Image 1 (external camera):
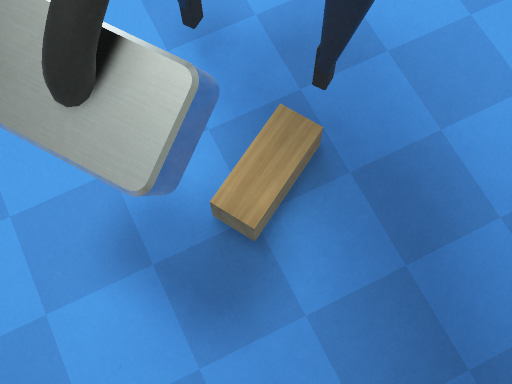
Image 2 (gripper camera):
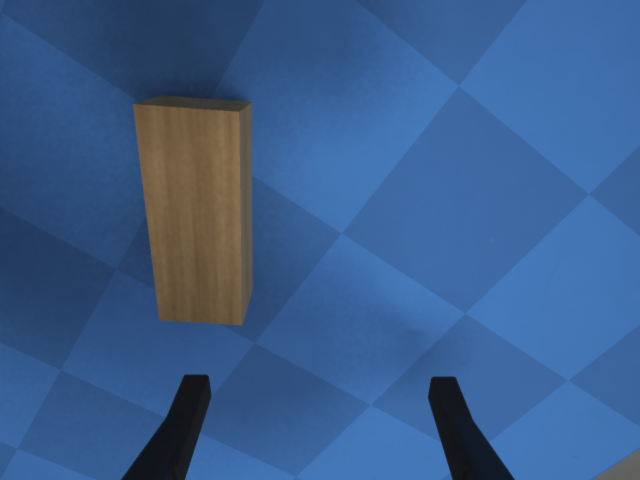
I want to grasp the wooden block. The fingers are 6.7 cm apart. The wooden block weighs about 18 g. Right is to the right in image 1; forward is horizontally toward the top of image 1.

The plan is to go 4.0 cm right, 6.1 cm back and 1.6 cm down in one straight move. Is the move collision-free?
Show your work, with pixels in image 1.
Path of the gripper's tip: (256, 49) to (337, 174)
Height above the table: 2.6 cm to 0.9 cm
After 6.6 cm, a finger hits the wooden block at (263, 127).
Answer: No
